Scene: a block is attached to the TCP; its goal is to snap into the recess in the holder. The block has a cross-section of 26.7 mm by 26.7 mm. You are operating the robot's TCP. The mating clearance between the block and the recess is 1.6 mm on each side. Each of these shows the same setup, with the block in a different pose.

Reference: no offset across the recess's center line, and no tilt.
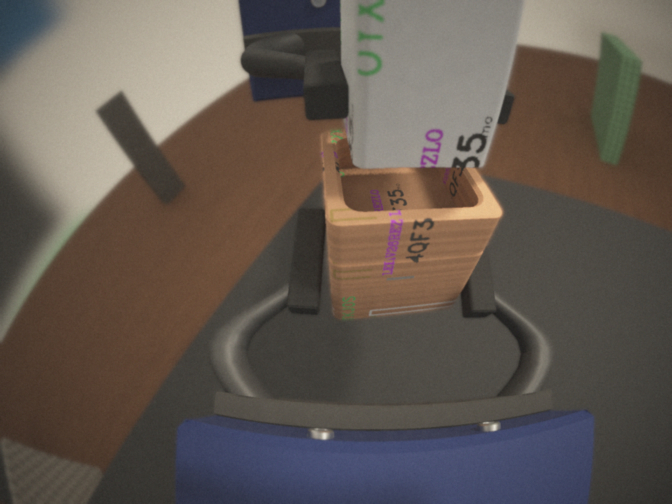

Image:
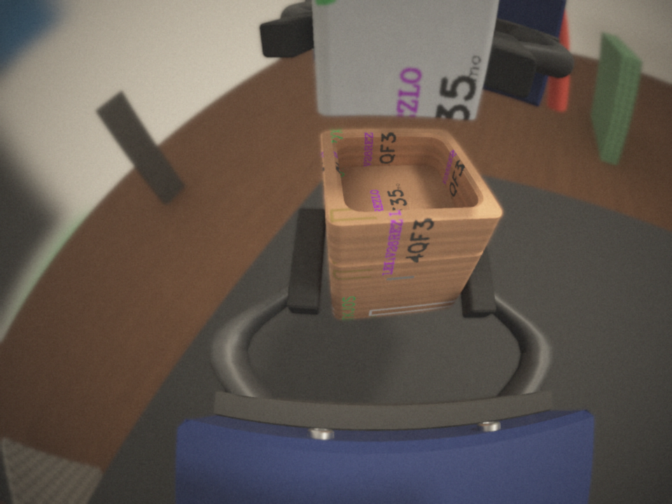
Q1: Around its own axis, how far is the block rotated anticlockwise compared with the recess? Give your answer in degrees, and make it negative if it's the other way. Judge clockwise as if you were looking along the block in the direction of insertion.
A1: -2
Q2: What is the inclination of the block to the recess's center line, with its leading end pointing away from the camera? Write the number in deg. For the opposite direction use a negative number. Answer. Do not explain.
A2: 0
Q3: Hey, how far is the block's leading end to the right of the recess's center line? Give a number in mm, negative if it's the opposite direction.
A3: -4.8
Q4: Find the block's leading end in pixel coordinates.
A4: [388, 88]
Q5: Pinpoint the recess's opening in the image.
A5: [403, 163]
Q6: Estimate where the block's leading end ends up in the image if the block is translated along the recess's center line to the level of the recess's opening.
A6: [381, 167]
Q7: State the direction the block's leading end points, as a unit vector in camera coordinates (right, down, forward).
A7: [0.01, 0.64, 0.77]

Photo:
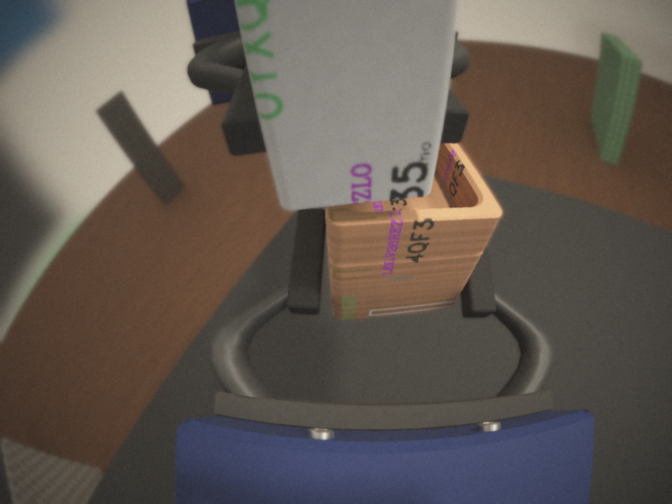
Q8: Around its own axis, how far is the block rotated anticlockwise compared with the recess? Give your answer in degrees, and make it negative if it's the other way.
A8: 1
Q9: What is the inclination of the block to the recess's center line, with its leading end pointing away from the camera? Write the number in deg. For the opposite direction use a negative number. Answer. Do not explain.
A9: 2
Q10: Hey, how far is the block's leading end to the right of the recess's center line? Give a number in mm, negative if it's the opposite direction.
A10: -11.7
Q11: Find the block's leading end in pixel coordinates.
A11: [349, 159]
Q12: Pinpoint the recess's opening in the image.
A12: [403, 163]
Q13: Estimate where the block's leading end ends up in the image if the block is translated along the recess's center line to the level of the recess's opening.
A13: [348, 181]
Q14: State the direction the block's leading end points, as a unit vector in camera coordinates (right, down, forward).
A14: [0.05, 0.62, 0.78]

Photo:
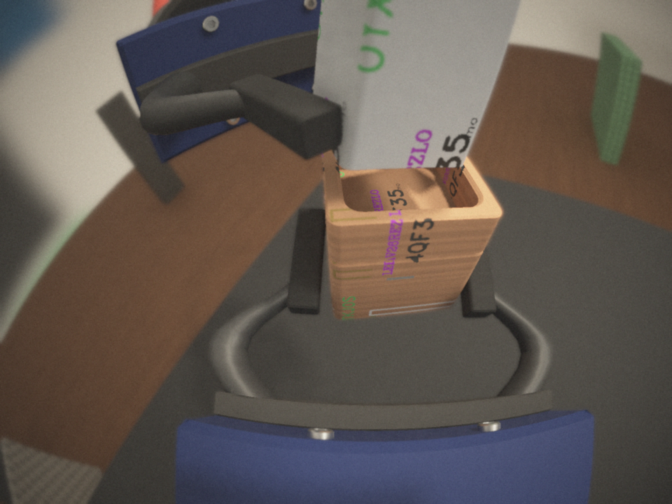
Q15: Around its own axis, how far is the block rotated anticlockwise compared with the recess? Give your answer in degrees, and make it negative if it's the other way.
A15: 11
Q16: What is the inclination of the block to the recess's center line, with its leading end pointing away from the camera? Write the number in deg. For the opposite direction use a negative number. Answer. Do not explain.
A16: -2
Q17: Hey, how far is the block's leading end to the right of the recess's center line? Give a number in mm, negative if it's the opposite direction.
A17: -5.0
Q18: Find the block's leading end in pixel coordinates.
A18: [383, 133]
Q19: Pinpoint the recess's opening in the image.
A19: [403, 163]
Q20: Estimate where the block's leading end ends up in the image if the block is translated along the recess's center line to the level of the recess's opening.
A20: [381, 165]
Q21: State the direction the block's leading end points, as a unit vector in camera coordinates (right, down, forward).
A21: [-0.11, 0.65, 0.75]

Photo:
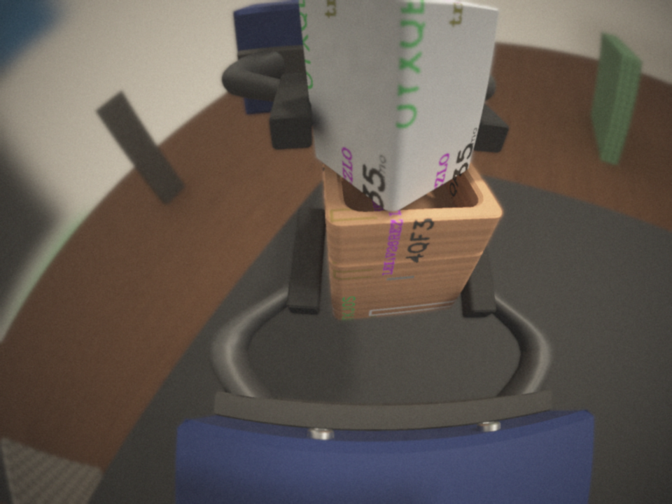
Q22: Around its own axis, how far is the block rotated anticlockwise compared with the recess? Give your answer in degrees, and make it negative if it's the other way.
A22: 32
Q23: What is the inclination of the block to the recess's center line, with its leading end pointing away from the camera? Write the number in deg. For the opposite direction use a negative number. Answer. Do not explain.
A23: 1
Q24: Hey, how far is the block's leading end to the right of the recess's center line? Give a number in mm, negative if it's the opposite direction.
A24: -2.5
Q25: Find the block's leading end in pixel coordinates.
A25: [392, 159]
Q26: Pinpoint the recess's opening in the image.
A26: [403, 163]
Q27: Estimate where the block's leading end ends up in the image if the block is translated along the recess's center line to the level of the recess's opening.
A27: [392, 164]
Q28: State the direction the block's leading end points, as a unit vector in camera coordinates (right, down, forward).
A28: [0.05, 0.64, 0.77]

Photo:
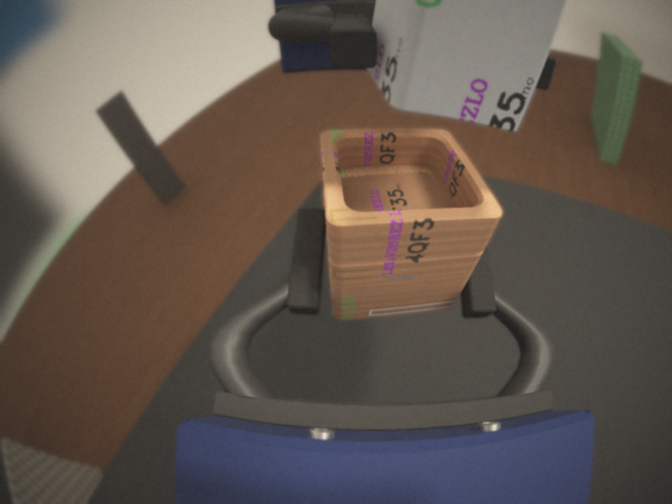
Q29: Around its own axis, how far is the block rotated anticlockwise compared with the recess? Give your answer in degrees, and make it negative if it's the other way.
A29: 1
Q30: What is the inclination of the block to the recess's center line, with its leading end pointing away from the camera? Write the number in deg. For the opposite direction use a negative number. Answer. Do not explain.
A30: -2
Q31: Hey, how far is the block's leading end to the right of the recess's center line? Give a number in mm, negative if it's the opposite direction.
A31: 5.0
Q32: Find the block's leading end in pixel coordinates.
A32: [437, 92]
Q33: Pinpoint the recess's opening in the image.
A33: [403, 163]
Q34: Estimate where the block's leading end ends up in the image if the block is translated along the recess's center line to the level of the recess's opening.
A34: [424, 162]
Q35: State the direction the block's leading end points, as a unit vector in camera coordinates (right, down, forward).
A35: [-0.11, 0.64, 0.76]

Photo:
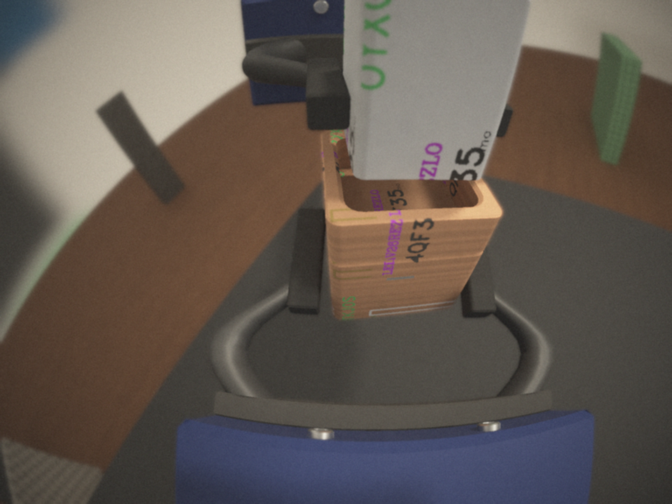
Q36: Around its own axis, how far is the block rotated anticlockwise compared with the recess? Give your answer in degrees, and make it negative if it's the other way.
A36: 0
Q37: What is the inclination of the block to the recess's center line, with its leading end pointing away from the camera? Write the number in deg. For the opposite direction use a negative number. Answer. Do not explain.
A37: -1
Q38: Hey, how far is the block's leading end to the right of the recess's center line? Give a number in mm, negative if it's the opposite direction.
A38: 0.2
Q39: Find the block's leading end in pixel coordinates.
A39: [406, 144]
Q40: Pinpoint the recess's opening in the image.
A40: [403, 163]
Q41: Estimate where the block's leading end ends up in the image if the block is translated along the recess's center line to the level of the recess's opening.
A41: [403, 165]
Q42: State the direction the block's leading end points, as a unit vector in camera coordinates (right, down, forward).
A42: [-0.01, 0.65, 0.76]

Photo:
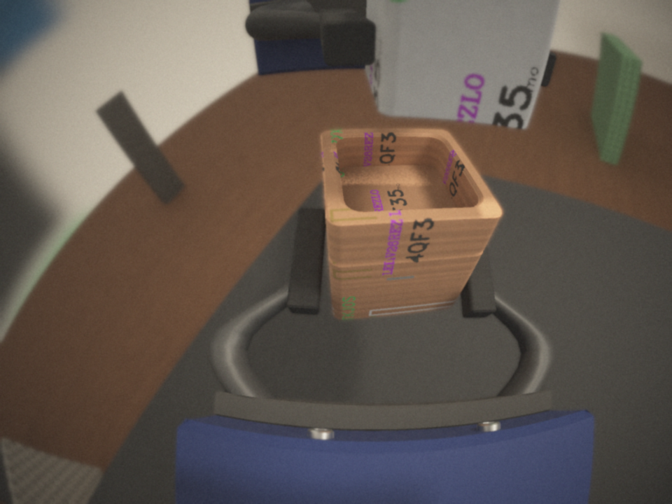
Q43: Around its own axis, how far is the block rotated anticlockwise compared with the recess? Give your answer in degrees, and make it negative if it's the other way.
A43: -4
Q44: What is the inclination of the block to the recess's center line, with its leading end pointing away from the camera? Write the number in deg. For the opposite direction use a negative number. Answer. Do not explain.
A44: 0
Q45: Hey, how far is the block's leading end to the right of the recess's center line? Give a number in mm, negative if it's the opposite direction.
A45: 5.2
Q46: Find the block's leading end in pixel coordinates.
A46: [439, 92]
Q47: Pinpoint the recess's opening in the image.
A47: [403, 163]
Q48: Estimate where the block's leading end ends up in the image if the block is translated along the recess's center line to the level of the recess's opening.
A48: [424, 172]
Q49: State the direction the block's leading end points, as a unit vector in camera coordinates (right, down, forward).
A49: [0.01, 0.64, 0.77]
